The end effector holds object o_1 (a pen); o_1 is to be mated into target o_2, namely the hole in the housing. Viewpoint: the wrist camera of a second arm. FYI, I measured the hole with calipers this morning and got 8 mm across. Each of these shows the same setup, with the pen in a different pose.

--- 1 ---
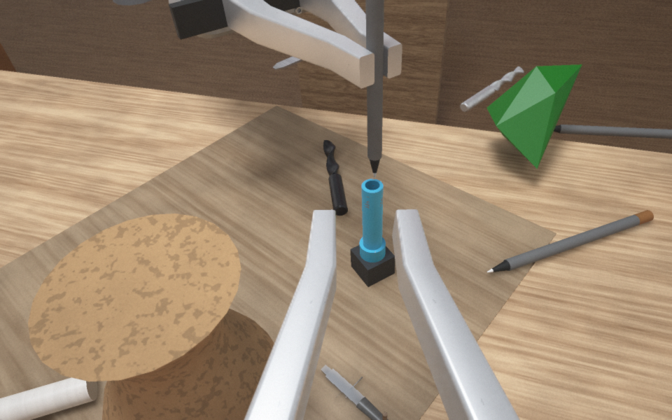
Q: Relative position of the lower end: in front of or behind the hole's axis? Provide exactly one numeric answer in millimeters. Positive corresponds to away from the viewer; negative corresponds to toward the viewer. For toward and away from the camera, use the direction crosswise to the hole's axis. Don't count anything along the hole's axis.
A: 5
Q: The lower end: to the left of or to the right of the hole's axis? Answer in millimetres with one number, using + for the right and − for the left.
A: 1
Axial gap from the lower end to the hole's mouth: 2 mm

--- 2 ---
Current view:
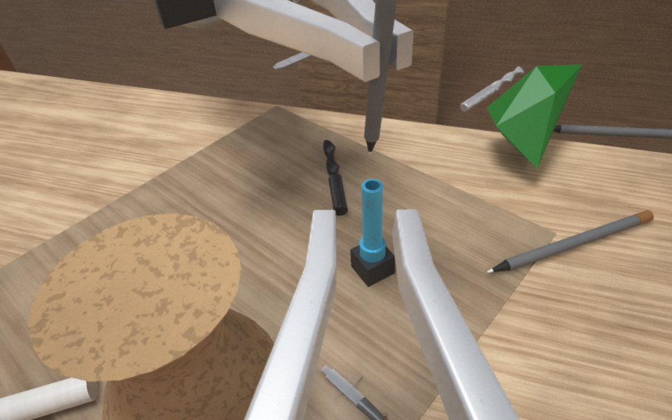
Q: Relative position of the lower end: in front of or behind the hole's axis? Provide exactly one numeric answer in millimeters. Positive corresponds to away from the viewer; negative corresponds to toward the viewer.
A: 1
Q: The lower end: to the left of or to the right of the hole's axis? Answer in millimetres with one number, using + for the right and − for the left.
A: -1
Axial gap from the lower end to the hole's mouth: 20 mm

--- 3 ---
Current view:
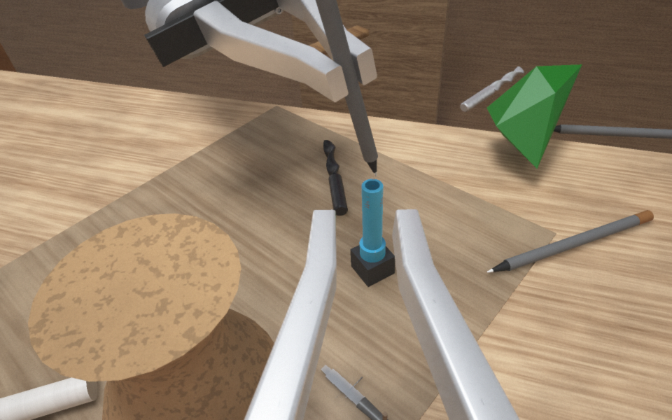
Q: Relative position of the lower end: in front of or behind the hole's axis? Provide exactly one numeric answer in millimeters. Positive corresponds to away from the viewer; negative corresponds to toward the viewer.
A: 1
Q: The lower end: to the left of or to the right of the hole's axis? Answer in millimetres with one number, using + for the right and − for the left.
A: 2
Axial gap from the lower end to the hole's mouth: 6 mm

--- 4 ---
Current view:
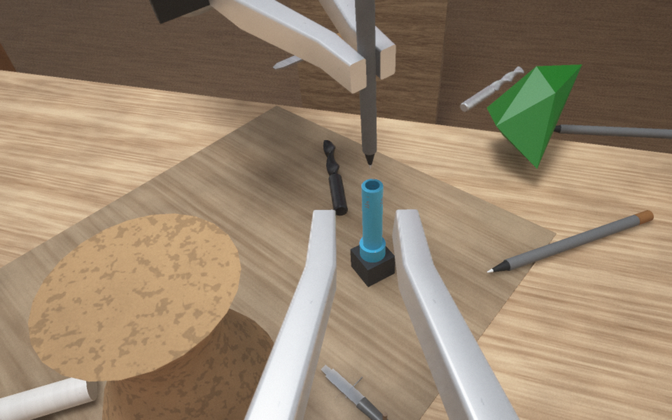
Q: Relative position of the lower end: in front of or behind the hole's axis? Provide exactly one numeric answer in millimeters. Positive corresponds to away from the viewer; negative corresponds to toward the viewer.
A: 4
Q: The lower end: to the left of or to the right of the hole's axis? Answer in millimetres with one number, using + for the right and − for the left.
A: -1
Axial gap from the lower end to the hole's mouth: 8 mm

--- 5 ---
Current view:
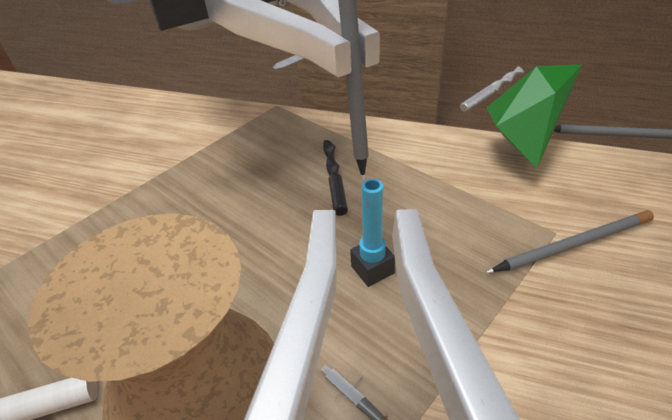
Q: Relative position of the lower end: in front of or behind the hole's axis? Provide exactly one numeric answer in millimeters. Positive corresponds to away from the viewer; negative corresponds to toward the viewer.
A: -4
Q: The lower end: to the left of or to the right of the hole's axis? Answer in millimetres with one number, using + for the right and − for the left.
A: -5
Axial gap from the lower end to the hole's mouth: 7 mm
